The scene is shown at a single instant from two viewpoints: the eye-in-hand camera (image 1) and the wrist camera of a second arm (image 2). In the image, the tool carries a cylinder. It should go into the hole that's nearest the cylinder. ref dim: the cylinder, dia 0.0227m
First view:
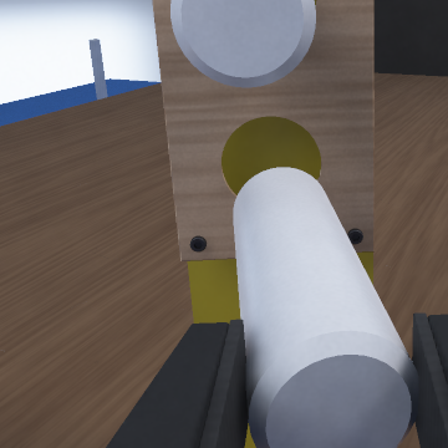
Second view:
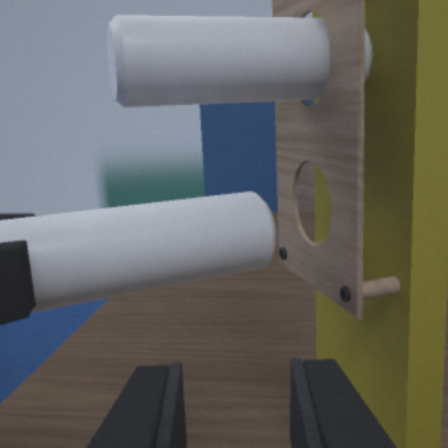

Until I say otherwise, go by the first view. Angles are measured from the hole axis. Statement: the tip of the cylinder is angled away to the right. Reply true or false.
false

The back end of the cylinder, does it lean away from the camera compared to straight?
No

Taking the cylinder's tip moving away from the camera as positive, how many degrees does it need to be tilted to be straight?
-2°

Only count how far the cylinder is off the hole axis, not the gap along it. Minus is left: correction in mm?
-3 mm

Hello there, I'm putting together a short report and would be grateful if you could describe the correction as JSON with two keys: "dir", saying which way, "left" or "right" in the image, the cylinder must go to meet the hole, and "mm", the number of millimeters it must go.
{"dir": "left", "mm": 3}

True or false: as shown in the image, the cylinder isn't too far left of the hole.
True

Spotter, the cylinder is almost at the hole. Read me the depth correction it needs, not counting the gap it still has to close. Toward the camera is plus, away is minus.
+5 mm

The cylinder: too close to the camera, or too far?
Too far

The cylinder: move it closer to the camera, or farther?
Closer
